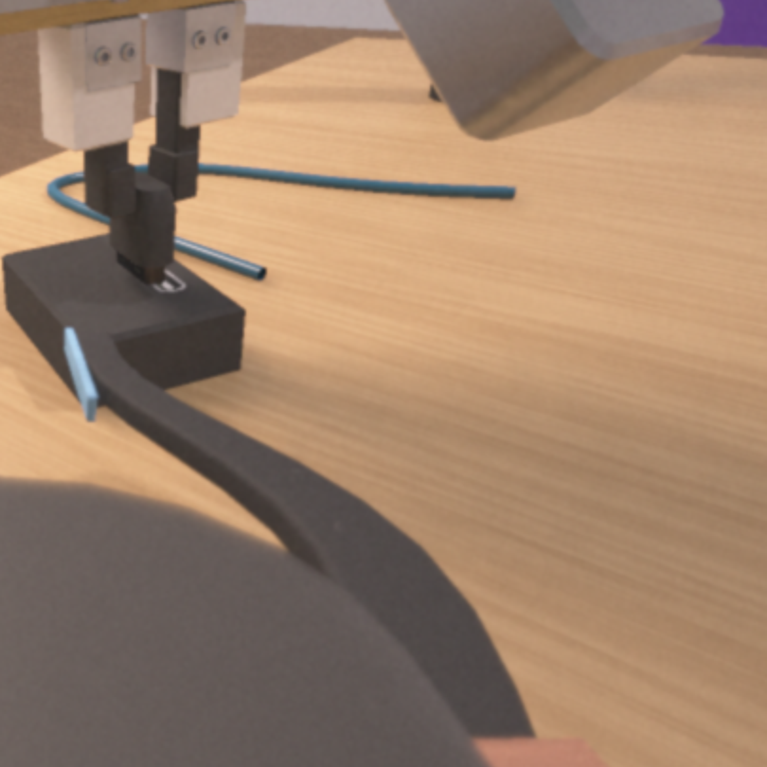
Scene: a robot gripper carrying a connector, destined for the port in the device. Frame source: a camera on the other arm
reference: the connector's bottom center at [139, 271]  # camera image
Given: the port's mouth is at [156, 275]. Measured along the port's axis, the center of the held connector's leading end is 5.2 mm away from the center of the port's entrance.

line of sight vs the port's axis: 65°
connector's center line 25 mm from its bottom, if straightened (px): [140, 196]

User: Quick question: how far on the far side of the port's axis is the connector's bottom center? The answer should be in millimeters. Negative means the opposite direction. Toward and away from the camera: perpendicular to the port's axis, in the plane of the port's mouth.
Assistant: -8.4

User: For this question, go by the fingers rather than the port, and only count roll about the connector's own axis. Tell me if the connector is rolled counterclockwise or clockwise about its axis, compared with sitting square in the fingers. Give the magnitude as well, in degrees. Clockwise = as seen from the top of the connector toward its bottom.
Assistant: clockwise, 9°

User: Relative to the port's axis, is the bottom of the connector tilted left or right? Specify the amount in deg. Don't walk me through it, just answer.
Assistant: left, 1°
